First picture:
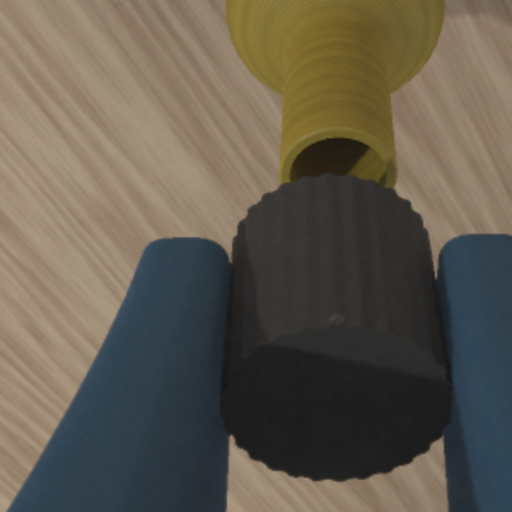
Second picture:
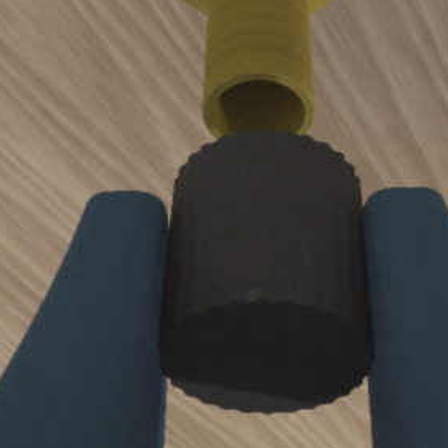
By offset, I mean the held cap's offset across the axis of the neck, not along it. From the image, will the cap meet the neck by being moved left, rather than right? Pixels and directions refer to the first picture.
No
